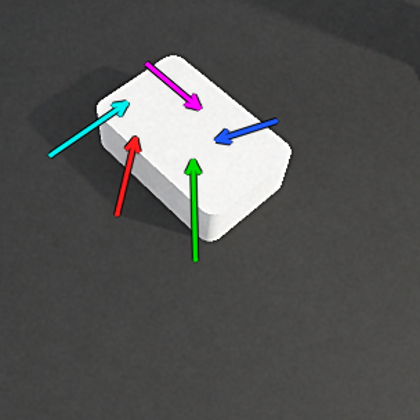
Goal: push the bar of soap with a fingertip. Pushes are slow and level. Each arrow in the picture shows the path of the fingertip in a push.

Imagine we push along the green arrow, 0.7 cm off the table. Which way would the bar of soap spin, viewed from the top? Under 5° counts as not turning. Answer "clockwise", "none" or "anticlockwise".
anticlockwise
